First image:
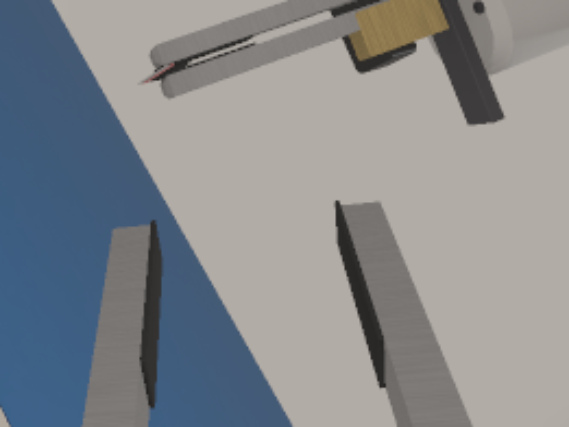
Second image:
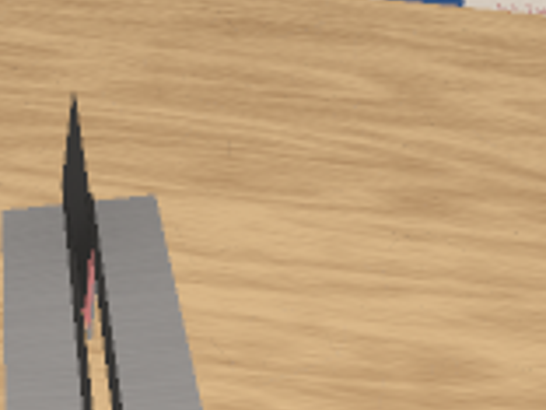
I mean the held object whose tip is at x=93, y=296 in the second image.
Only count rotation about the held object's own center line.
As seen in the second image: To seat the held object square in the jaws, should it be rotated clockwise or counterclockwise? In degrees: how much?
Counterclockwise, 12°
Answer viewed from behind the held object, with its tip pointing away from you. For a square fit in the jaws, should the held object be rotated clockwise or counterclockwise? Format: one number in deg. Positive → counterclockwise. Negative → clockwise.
12
